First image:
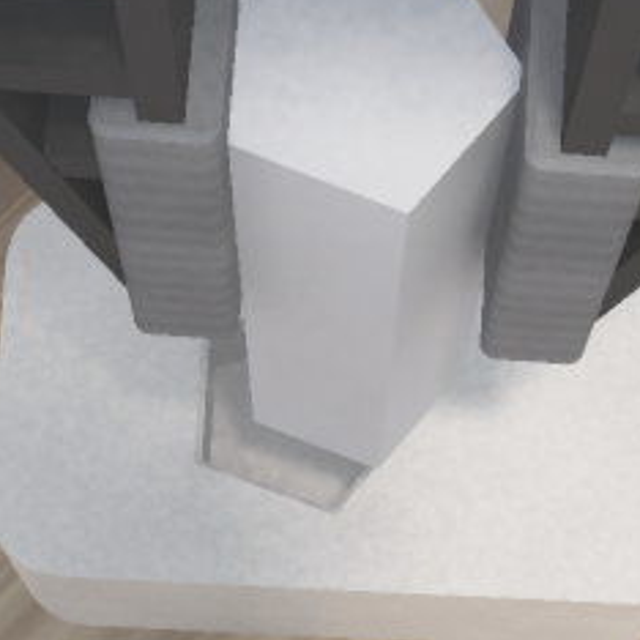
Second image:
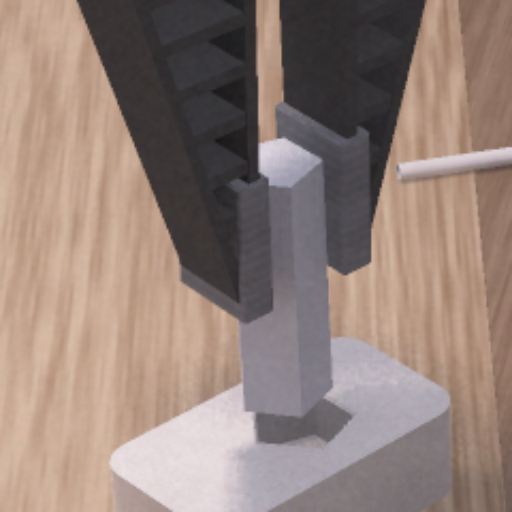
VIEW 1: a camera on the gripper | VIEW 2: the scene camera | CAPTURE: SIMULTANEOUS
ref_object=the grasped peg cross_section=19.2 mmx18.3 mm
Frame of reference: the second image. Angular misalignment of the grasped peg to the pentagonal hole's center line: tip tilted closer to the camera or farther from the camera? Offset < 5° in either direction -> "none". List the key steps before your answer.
Tip at [283, 391]
50 mm back along its center line: [272, 181]
If it were straight, that would be at [272, 181]
The difference has a component of 0.0 px farther from the camera
At about 2.62 px/mm, that's 0.0 / 2.62 = 0.0 mm
Its top leans asin(0.0 / 50) = 0° that way
=> none
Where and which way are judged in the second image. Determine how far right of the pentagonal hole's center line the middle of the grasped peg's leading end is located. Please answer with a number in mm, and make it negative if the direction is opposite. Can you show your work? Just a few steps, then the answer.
Tip at [283, 391], pentagonal hole at [300, 418]
Gap along the axis ≈ 9.0 mm
Pushed straight in, it lands at [285, 427]
Its miss has a component of 15.9 px left
Scale that way ≈ 4.87 px/mm
Offset = 15.9 / 4.87 = 3.3 mm
=> -3.3
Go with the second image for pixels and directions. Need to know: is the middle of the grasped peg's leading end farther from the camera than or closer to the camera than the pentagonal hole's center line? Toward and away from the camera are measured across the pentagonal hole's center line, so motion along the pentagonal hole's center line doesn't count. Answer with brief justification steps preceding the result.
The second image: tip at [283, 391], pentagonal hole at [300, 418]
The first image: tip at [349, 364], pentagonal hole at [301, 395]
Let g be the gap along the axis, d the offset away from the second image's camera, and s the offset to the right in the second image
s ≈ -3.3 mm
In the second image it looks 5.7 mm out along the axis: 0.82 g + 0.57 d = 5.7
In the first image it looks 2.8 mm out along the axis: 0.32 g - 0.69 d + 0.65 s = 2.8
Solving: g = 9.0 mm, d = -3.0 mm
=> closer
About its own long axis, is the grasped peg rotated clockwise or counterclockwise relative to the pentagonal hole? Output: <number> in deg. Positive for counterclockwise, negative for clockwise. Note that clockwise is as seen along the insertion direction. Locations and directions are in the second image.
-1
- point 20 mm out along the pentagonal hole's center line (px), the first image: [300, 318]
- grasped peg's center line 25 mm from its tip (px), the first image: [356, 252]
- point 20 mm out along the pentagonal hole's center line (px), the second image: [296, 337]
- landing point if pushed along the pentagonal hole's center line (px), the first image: [348, 396]
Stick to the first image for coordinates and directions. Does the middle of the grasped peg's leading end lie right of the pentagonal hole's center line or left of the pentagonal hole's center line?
right
